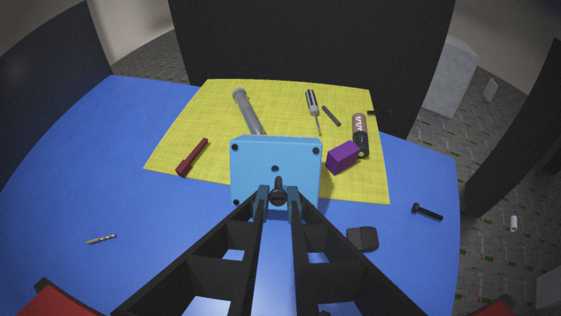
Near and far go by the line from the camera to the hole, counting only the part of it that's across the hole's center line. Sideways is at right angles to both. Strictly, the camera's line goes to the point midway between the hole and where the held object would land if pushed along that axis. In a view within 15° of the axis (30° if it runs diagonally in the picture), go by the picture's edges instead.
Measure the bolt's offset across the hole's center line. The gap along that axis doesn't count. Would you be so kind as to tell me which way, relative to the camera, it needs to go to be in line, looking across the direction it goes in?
Toward the camera
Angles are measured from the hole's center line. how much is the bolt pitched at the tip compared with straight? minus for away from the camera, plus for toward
-2°
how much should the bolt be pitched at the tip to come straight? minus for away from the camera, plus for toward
+2°
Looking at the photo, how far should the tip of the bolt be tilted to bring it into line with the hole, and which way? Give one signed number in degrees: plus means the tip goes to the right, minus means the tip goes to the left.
5°
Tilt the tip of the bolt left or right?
Right
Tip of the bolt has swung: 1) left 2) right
1
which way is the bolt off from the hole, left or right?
right
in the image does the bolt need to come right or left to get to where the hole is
left
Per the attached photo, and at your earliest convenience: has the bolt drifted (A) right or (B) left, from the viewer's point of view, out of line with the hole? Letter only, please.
A
